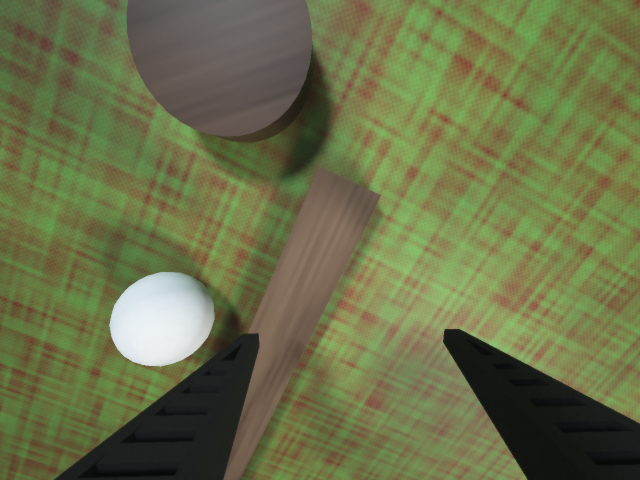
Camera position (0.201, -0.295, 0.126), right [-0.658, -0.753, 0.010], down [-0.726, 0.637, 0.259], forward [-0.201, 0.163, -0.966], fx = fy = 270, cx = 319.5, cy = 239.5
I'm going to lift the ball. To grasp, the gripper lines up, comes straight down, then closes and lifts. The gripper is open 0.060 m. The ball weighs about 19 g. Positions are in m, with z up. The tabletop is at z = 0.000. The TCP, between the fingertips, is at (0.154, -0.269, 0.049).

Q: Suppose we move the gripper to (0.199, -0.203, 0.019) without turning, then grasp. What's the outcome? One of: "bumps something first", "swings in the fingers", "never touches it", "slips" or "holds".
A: holds
